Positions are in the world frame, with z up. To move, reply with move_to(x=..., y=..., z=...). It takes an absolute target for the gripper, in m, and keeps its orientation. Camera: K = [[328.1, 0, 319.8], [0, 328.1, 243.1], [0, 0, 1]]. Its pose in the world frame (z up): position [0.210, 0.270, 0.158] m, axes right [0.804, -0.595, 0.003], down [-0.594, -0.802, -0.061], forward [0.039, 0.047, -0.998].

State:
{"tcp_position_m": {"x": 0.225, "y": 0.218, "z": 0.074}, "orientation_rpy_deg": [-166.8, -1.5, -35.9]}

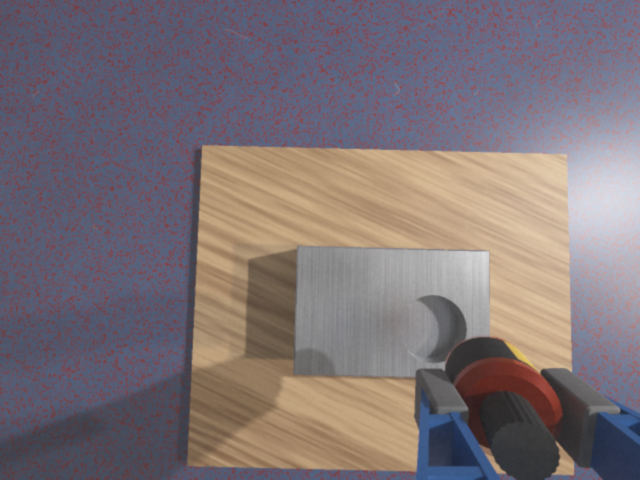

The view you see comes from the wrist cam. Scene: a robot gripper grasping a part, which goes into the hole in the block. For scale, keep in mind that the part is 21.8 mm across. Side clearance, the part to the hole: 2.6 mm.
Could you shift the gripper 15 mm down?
move_to(x=0.225, y=0.218, z=0.059)

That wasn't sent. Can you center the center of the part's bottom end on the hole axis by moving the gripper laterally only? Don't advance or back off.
move_to(x=0.227, y=0.222, z=0.074)
